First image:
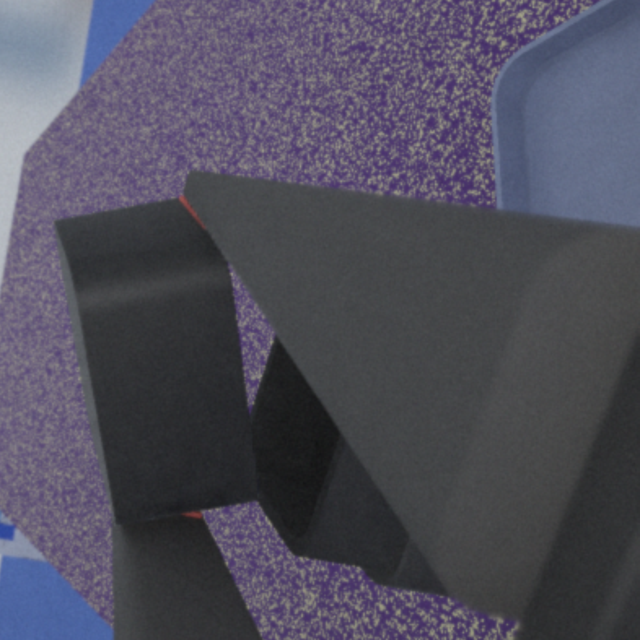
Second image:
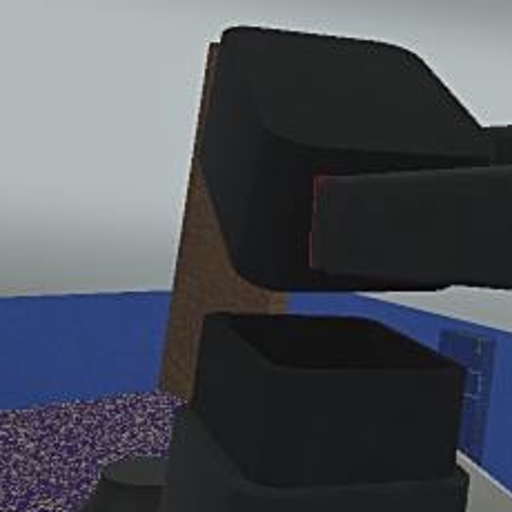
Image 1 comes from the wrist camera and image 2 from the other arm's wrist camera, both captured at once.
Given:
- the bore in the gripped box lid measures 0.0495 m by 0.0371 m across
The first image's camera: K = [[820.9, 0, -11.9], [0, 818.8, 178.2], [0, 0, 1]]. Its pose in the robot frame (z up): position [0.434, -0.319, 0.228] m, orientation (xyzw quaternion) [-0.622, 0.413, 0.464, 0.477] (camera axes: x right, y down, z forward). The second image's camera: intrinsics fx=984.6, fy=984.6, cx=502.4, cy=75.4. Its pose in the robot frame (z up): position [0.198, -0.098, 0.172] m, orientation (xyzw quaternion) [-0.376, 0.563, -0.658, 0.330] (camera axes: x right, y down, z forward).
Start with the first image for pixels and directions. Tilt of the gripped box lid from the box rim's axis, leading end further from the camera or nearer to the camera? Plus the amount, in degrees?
12 degrees nearer
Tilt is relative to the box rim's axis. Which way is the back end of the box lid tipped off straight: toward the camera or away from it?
The back end is tipped away from the camera.
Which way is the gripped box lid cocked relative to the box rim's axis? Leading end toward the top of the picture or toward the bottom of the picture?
Up
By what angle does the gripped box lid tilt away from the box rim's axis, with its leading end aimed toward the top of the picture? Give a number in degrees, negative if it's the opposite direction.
21
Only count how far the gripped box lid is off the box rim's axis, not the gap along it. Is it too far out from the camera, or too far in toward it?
Too far in toward the camera, 4 mm.
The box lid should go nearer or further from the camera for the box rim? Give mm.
Further, 4 mm.
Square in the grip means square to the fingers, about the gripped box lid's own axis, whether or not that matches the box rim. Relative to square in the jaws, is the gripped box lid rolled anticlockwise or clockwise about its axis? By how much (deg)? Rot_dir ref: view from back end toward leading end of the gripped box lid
0 degrees
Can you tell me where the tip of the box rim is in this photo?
(297, 410)
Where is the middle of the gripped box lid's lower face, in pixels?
(213, 340)
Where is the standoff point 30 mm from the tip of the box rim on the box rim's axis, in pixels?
(162, 384)
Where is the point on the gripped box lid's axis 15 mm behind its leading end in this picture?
(141, 353)
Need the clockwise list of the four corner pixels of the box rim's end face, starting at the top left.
(294, 274), (381, 337), (301, 569), (233, 466)
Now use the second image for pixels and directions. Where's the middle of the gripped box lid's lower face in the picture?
(322, 213)
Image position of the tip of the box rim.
(328, 340)
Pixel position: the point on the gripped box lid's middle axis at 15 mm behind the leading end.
(339, 144)
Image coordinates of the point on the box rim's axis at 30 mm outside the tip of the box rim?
(351, 176)
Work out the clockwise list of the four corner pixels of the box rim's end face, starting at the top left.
(197, 311), (369, 316), (478, 373), (271, 373)
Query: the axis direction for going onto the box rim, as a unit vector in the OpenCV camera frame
[-0.12, 0.99, -0.08]
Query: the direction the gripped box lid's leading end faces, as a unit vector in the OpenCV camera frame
[-0.26, 0.92, 0.30]
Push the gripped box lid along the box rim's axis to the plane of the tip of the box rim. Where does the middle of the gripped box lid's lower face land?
(306, 327)
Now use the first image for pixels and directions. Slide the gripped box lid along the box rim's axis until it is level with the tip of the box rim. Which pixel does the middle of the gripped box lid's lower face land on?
(313, 360)
